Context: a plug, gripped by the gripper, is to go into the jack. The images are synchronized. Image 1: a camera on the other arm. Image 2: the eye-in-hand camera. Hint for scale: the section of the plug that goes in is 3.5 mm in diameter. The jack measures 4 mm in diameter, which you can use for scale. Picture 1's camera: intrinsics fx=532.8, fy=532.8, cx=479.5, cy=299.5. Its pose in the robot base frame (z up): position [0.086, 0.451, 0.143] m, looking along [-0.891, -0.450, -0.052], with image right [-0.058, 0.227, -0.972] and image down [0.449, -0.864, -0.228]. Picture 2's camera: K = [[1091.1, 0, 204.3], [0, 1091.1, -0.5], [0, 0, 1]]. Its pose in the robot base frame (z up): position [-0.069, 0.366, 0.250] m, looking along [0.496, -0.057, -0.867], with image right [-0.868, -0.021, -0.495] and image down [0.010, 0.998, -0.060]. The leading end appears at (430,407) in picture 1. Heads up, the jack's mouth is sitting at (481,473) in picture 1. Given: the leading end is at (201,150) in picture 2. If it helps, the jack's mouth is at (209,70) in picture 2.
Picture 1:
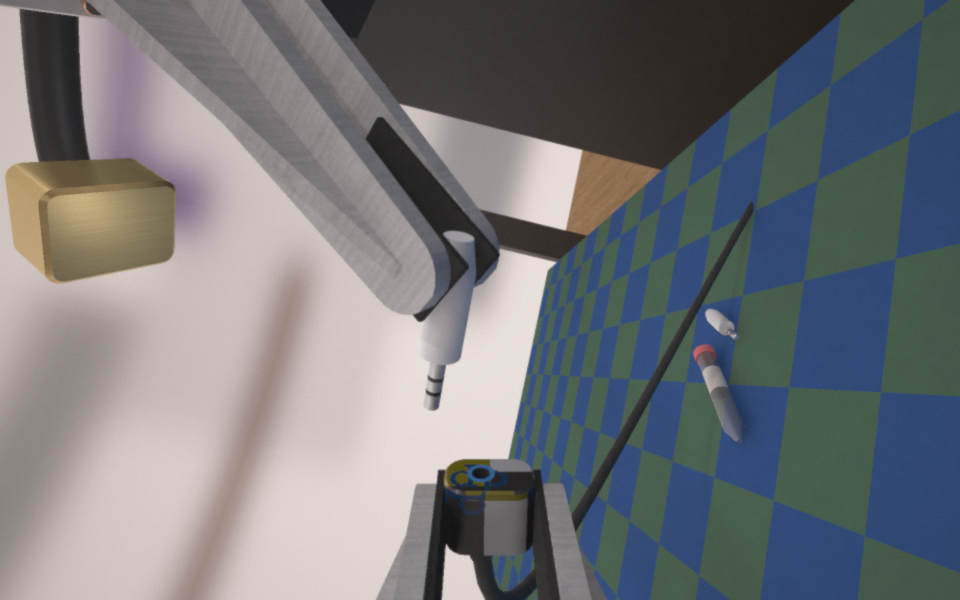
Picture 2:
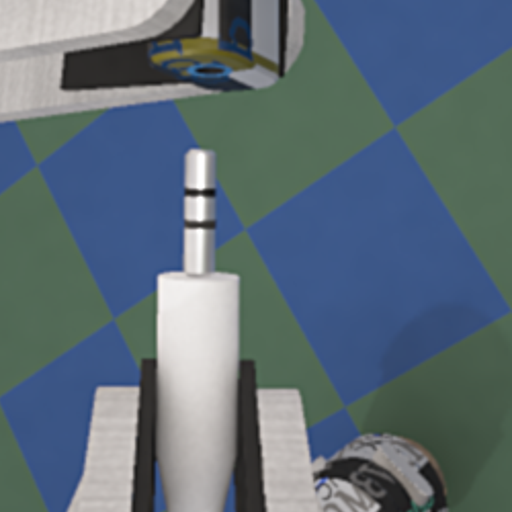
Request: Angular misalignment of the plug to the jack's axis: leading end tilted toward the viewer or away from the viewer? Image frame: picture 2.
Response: toward

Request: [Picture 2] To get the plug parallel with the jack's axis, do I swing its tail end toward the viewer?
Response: yes

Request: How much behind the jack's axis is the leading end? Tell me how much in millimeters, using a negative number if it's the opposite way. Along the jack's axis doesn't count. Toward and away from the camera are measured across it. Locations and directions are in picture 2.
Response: -12.3

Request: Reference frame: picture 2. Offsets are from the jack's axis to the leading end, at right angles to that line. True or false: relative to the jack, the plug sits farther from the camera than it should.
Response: False

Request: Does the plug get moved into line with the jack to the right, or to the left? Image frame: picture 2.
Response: right
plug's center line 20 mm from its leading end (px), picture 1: (443,327)
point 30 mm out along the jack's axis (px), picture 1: (481,345)
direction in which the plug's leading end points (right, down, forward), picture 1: [-0.17, 0.89, 0.42]
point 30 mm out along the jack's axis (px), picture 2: (206,314)
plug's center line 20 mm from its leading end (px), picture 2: (198,331)
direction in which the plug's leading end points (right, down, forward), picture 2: [0.02, -0.99, 0.13]
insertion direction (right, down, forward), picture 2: [0.01, -0.95, 0.33]
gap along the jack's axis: 12.7 mm
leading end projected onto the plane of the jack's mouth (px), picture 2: (202,42)
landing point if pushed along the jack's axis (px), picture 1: (432,457)
